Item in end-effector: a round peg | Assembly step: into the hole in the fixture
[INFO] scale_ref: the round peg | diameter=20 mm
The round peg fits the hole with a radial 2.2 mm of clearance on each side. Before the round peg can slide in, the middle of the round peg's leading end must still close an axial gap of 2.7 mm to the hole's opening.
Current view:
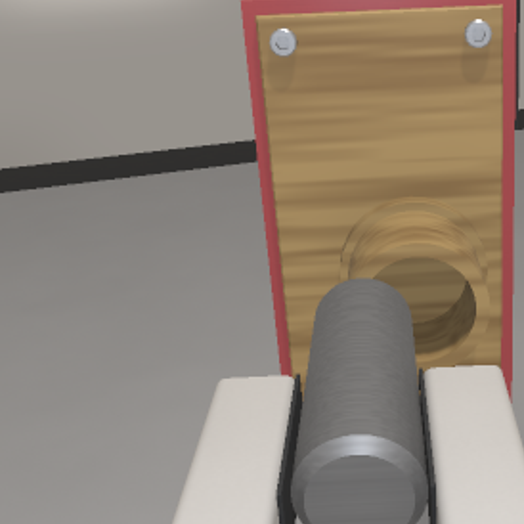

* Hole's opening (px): [418, 311]
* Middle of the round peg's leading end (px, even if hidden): [363, 319]
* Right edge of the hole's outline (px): [476, 308]
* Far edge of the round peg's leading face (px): [365, 353]
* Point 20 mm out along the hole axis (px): [423, 355]
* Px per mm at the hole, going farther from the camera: 4.3
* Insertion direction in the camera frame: [-0.04, -0.40, 0.92]
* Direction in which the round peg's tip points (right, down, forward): [-0.04, -0.40, 0.92]
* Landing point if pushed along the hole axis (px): [363, 313]
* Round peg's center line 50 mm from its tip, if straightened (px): [360, 455]

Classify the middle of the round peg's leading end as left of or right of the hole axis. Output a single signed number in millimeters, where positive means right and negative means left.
-11.5

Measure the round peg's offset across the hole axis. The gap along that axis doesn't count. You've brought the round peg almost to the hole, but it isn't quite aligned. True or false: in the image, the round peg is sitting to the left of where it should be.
True
